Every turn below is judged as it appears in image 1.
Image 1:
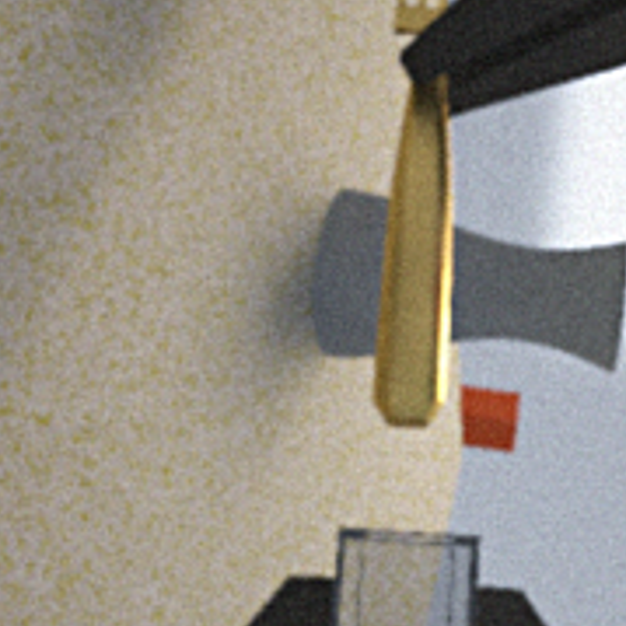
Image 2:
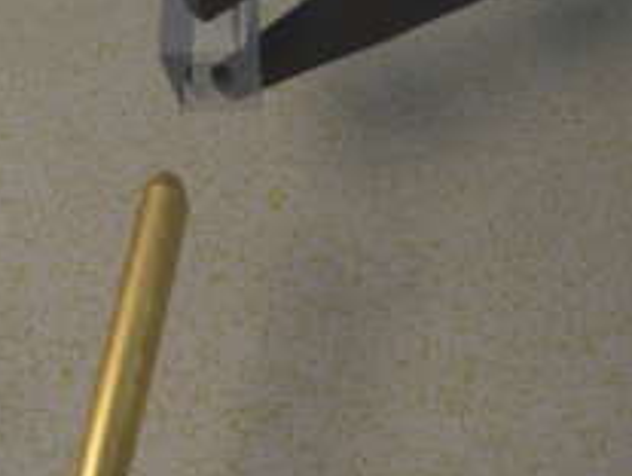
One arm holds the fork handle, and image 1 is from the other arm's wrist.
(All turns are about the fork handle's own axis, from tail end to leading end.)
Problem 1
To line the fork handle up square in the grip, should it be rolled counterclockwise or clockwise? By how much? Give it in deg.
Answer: 24 deg counterclockwise
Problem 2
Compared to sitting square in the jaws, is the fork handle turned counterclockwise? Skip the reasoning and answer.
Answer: No
